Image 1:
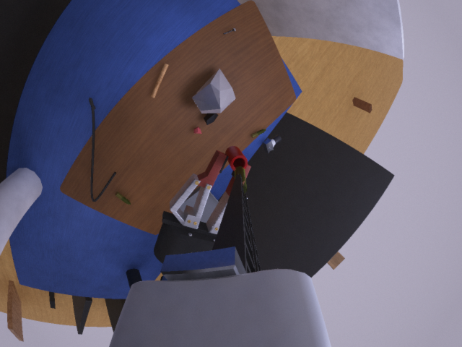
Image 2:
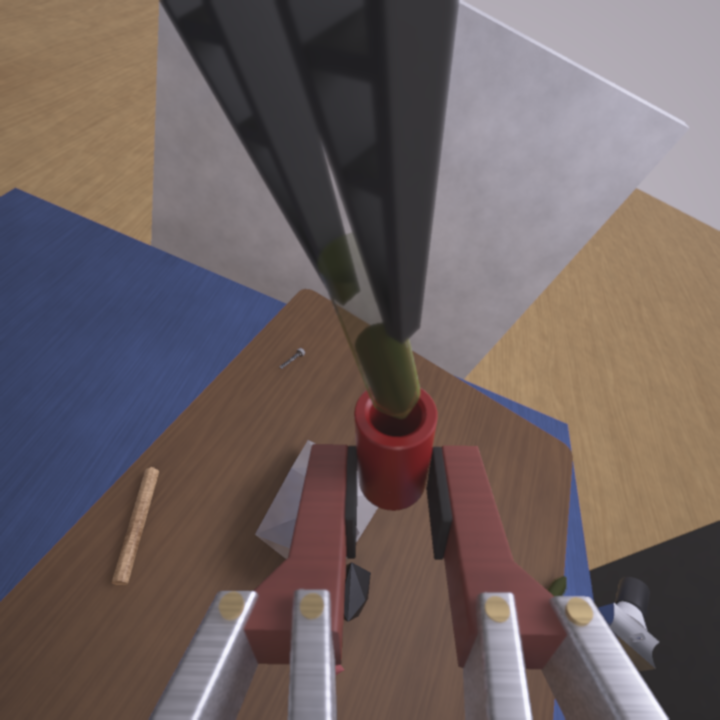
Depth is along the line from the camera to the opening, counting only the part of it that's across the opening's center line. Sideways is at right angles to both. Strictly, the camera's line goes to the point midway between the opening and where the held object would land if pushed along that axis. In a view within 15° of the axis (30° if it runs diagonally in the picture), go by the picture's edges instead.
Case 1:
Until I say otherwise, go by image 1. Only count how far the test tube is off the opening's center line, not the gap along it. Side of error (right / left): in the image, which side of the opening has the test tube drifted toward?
Left
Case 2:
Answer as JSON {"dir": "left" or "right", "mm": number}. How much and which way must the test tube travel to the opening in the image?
{"dir": "right", "mm": 1.6}
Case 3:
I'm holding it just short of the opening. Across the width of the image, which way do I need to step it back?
To the right.
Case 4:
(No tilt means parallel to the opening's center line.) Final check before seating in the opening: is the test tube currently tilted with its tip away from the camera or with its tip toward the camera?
It is tilted with its tip 6° away from the camera.
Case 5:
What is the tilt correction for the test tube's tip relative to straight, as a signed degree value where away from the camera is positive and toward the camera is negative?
-6°
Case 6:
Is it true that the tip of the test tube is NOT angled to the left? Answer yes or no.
yes
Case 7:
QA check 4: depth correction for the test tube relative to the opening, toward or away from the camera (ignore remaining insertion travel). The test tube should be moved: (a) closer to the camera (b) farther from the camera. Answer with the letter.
a
